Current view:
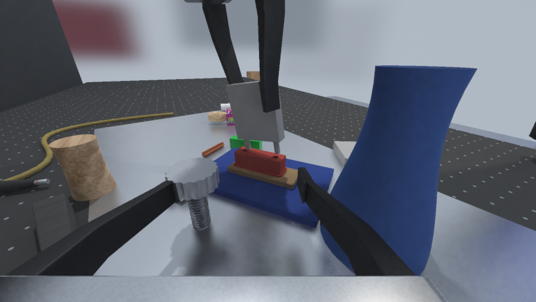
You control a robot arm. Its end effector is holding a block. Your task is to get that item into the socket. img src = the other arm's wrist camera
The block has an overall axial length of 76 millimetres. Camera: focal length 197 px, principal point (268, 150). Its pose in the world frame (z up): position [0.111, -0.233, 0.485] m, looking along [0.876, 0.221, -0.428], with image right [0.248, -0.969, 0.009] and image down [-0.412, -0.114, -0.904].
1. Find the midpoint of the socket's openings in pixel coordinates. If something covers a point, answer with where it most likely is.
(259, 153)
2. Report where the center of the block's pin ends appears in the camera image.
(262, 151)
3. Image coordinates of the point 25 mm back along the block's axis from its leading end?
(258, 130)
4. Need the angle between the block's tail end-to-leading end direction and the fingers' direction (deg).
0
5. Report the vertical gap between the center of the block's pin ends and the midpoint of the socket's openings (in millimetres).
3
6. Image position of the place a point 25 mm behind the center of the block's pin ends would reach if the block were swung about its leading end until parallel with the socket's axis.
(262, 130)
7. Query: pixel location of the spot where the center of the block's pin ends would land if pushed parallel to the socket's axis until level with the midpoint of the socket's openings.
(262, 153)
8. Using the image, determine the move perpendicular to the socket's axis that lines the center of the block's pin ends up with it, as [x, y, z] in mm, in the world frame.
[0.3, 3.5, 0.0]
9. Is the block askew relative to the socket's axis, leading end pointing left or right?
right
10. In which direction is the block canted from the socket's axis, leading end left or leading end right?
right
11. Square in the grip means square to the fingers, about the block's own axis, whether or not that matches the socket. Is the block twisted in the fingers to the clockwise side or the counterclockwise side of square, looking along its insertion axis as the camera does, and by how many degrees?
the counterclockwise side, 24 degrees
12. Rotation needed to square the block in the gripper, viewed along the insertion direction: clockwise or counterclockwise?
Clockwise
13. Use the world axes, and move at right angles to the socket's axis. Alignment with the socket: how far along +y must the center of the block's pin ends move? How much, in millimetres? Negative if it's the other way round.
4
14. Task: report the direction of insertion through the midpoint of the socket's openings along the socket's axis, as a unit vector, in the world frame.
[0.00, 0.00, -1.00]
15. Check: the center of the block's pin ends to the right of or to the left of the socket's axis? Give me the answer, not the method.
right
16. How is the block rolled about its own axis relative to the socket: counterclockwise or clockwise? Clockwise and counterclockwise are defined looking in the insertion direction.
clockwise
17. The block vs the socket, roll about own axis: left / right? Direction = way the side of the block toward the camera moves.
left
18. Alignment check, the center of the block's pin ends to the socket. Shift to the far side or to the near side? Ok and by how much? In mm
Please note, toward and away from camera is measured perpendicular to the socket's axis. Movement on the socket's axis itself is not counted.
Can't tell exactly from this view: probably between 5 mm to the near side and 6 mm to the far side. I'd look again from closer, or from another side.
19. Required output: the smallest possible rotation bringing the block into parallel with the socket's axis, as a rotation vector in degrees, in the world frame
[9, 1, 0]
